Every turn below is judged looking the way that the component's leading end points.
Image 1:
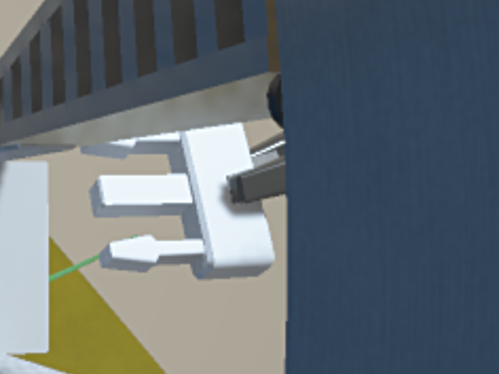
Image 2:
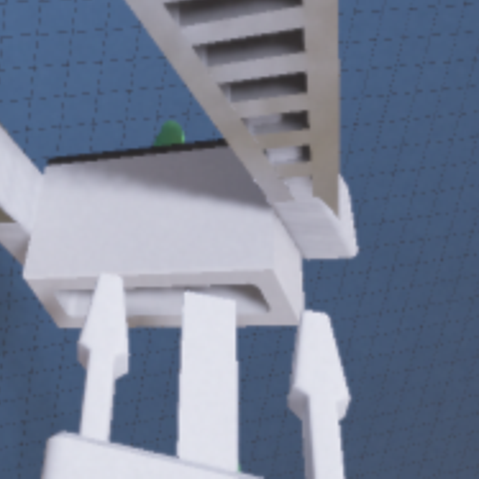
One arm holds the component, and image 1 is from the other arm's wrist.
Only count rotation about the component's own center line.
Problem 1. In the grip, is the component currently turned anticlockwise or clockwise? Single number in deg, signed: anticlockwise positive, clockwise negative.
-27
